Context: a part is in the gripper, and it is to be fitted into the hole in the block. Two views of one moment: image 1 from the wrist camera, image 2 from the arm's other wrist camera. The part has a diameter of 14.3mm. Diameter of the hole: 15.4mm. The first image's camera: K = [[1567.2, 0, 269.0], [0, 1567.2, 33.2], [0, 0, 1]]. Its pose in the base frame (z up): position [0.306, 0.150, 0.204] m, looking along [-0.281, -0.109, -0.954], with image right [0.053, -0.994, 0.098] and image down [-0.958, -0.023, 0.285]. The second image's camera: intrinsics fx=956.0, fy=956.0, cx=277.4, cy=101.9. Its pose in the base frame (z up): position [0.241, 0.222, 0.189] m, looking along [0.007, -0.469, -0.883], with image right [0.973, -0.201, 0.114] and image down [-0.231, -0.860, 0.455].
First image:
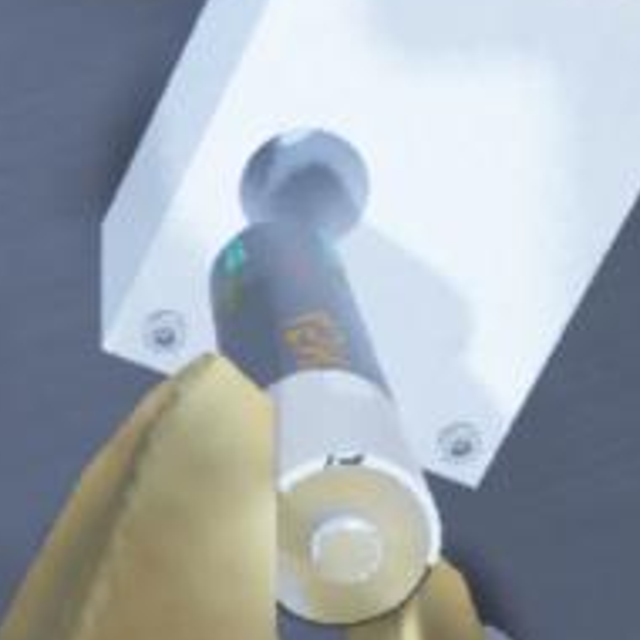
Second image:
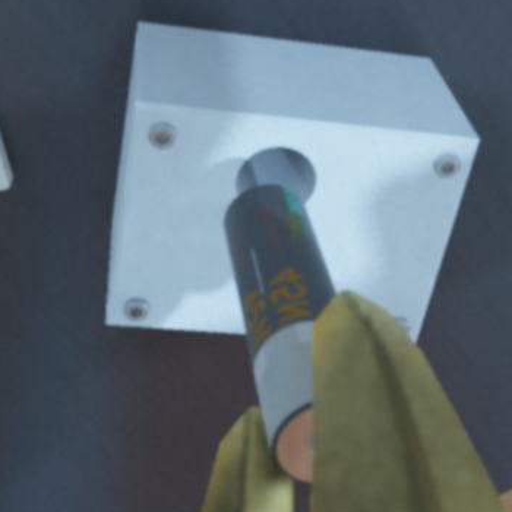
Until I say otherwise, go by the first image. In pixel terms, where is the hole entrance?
(304, 189)

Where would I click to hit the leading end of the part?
(276, 282)

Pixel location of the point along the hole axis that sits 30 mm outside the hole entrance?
(341, 307)

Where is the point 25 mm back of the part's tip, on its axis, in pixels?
(304, 391)

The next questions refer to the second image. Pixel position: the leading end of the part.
(265, 219)

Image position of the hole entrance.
(276, 182)

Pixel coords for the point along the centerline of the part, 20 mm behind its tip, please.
(286, 292)

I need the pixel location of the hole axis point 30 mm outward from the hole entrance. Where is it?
(297, 281)

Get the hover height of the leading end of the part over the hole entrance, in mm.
18.3

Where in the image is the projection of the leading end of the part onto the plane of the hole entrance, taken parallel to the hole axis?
(255, 163)

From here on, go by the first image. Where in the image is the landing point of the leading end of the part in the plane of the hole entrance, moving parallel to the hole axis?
(260, 213)

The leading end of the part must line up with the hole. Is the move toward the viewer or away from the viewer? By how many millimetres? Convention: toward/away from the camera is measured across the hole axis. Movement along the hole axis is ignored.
1.4 mm toward

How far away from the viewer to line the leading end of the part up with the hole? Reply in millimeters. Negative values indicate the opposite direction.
-1.4

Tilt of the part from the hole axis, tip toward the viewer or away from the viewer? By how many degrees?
3.2° away

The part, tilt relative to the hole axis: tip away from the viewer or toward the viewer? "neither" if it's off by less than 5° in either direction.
neither

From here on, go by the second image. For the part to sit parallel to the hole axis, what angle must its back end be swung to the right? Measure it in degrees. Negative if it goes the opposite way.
-3.2

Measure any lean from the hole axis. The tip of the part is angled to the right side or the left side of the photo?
It is angled to the left side.
